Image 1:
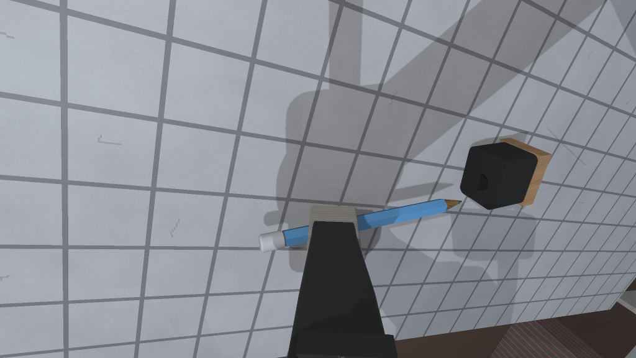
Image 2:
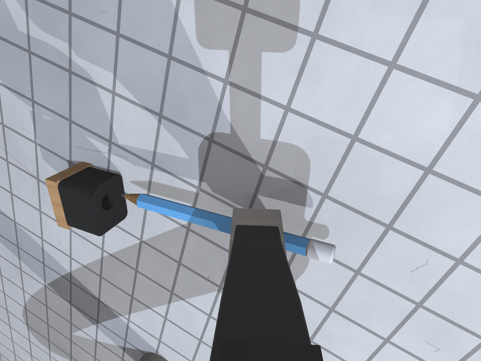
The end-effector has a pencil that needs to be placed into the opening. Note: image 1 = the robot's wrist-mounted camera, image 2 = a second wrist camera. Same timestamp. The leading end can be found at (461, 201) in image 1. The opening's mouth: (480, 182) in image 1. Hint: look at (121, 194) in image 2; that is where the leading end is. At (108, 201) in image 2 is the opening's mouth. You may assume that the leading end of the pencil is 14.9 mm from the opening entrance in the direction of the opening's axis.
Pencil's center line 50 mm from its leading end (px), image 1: (395, 215)
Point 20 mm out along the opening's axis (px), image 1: (456, 186)
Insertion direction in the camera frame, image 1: [0.94, -0.15, 0.32]
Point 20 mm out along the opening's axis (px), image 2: (132, 208)
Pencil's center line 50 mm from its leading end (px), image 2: (189, 214)
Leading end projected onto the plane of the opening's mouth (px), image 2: (103, 189)
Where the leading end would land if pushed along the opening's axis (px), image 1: (479, 197)
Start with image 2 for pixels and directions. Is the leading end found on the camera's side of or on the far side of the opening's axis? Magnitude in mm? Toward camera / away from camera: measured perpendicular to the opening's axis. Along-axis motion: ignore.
Camera's side, 8.5 mm
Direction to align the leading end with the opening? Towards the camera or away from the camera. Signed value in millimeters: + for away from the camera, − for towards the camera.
8.5
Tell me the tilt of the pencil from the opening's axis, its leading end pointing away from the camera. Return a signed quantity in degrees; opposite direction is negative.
0
